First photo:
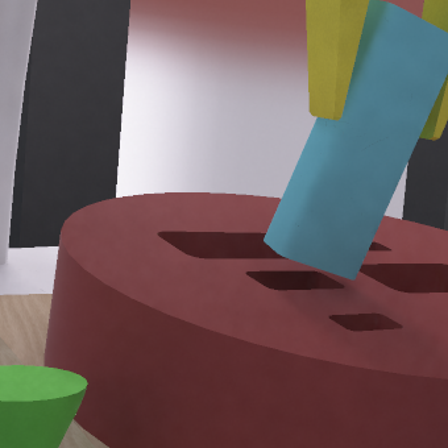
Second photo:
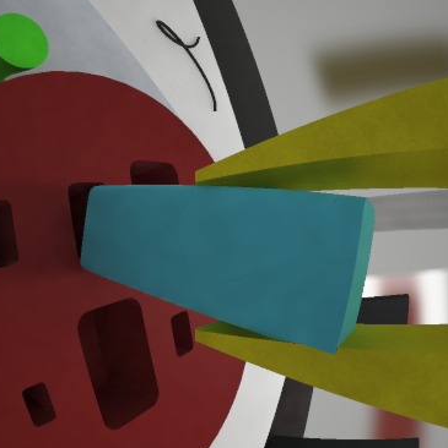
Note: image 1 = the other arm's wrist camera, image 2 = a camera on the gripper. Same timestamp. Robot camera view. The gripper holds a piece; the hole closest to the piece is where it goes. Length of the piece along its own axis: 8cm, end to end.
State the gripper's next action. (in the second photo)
Swing the piece's back end 13° up in the image and 5° farther from the camera, pivoting on its tip. Turn it 11° counterclockwise, as seen from its back end. Move the piece 4.0 mm up in the image. Then guide it straight in.
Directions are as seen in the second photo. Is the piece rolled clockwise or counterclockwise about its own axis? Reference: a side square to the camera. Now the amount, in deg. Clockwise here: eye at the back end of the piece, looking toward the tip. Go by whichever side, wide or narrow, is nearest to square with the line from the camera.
3° counterclockwise
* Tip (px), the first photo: (309, 260)
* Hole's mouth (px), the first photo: (295, 279)
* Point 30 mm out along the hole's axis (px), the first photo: (313, 185)
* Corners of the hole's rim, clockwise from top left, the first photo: (241, 271), (317, 270), (349, 288), (271, 290)
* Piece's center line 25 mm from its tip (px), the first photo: (342, 186)
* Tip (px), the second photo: (106, 229)
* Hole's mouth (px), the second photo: (93, 221)
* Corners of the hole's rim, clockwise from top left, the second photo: (66, 182), (107, 182), (119, 256), (79, 265)
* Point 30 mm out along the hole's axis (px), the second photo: (151, 204)
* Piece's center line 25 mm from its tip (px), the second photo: (155, 238)
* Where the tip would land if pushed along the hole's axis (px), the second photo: (96, 232)
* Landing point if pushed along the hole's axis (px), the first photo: (305, 279)
